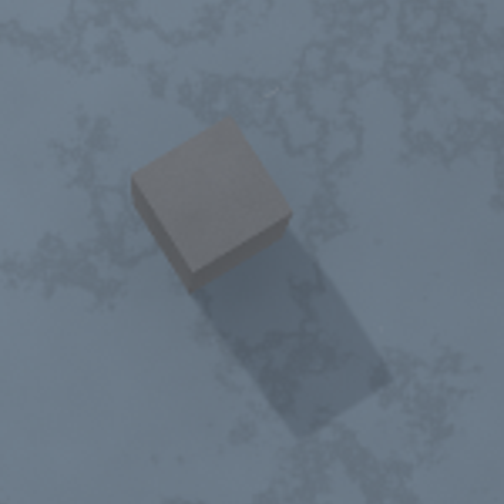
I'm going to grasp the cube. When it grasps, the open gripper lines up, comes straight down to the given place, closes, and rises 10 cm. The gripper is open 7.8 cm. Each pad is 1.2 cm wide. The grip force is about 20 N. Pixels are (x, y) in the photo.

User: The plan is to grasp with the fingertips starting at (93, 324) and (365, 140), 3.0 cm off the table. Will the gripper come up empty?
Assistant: Yes
